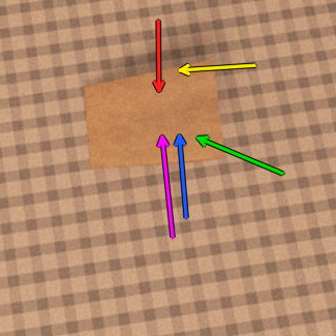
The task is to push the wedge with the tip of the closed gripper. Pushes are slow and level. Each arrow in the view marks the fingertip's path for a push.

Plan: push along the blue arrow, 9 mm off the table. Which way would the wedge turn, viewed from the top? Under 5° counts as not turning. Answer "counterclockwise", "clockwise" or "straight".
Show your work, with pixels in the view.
The push goes from (186, 217) to (179, 136).
In the view, it goes mostly up.
The center of mass is at (159, 119).
The push's line passes right of the center of mass.
Pushing up, right of the center of mass, turns it counterclockwise.
Answer: counterclockwise
